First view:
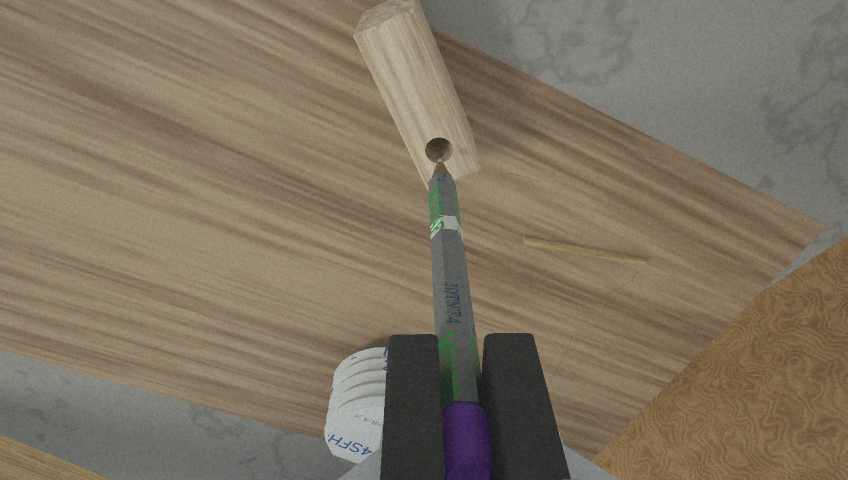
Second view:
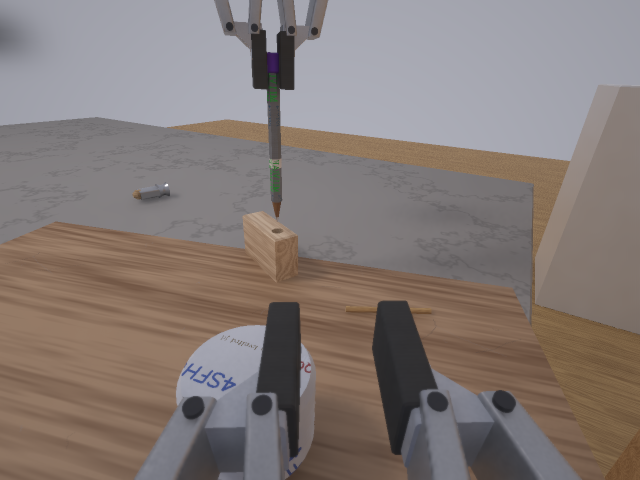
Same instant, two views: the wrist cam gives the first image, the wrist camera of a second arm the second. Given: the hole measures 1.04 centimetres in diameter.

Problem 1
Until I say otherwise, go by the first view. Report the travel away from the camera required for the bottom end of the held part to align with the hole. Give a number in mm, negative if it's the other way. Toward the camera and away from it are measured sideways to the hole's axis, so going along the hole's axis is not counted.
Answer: +0.3
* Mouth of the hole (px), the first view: (438, 150)
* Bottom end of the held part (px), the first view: (439, 159)
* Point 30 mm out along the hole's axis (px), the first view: (442, 188)
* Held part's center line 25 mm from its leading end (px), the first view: (442, 192)
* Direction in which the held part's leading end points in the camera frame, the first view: [-0.02, -0.54, 0.84]
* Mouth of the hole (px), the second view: (277, 230)
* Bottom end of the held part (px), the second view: (277, 221)
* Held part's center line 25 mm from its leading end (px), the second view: (276, 193)
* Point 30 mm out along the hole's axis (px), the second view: (276, 197)
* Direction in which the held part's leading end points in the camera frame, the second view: [-0.03, 0.89, 0.45]
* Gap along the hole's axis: 8.4 mm
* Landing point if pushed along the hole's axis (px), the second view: (277, 230)
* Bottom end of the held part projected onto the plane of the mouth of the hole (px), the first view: (438, 149)
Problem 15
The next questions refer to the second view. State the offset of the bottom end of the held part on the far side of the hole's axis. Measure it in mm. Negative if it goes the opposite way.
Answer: +0.3
